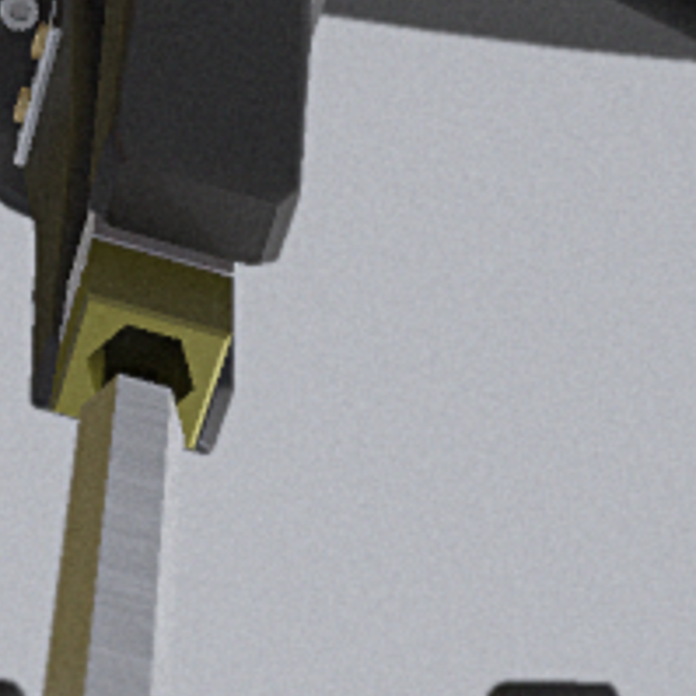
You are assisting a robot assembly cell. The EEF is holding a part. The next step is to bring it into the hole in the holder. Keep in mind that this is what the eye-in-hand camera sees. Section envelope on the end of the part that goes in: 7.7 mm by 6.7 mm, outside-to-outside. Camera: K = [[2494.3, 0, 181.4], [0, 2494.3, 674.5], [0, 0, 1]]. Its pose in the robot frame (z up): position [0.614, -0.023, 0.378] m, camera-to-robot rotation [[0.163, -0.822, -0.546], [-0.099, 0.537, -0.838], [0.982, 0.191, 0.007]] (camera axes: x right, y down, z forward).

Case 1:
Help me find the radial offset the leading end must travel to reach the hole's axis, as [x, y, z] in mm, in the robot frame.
[0.0, 0.0, 0.3]
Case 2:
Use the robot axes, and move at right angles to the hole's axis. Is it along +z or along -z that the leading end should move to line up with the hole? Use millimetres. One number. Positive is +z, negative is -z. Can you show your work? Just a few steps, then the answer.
Move right ≈ 0.3 mm, along [0.08, -0.08, 0.99]
Move to the far side ≈ 0.1 mm, along [-1.00, -0.01, 0.08]
z: 0.3 × 0.99 + 0.1 × 0.08 = 0.3 mm
Final answer: 0.3
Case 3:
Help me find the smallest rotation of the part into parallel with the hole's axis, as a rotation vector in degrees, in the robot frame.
[0, 0, 0]
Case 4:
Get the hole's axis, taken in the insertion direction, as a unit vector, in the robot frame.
[0.00, -1.00, -0.08]
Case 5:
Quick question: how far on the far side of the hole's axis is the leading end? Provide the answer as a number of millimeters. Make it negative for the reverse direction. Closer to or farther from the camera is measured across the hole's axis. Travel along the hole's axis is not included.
-0.1
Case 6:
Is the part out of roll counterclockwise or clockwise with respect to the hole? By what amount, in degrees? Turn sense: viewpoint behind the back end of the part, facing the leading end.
0°
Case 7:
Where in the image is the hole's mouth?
(140, 374)
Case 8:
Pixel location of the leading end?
(132, 418)
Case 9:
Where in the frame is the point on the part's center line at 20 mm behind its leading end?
(118, 561)
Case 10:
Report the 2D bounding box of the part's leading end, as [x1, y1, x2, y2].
[89, 379, 175, 456]
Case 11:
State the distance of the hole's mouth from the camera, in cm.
18.6 cm
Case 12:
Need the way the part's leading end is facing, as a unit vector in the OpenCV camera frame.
[0.03, -0.55, 0.83]
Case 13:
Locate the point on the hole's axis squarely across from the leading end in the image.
(136, 419)
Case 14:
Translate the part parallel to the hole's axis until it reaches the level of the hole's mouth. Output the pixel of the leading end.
(135, 373)
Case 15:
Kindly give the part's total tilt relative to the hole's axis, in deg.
0
